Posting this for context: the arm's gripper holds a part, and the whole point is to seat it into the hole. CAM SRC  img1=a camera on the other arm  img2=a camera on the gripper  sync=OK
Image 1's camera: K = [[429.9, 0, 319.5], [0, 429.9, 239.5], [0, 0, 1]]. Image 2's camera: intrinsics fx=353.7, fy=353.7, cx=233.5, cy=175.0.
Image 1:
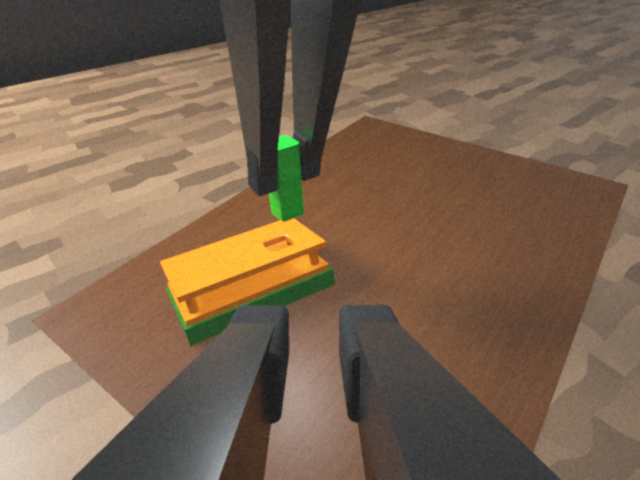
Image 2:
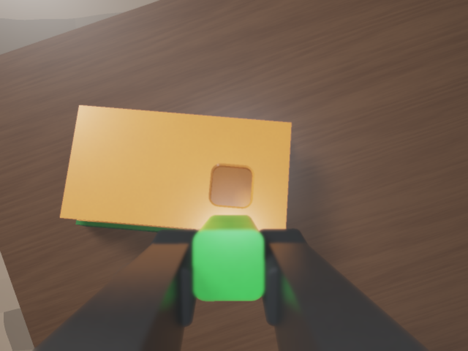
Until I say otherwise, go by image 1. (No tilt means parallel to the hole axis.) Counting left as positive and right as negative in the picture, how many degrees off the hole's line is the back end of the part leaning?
-3°
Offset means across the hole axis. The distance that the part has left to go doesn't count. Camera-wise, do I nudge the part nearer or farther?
farther
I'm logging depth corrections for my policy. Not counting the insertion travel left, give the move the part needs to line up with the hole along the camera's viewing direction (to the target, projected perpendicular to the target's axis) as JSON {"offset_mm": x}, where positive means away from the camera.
{"offset_mm": 16.5}
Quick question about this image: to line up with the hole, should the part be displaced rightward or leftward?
It should be displaced leftward.
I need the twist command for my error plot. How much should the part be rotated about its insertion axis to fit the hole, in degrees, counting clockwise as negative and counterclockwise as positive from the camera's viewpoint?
-5°
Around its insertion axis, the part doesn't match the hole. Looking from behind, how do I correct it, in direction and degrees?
Clockwise by 5°
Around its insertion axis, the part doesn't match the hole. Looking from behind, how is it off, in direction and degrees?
Counter-clockwise by 5°
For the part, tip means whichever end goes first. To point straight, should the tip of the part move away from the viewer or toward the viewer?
toward
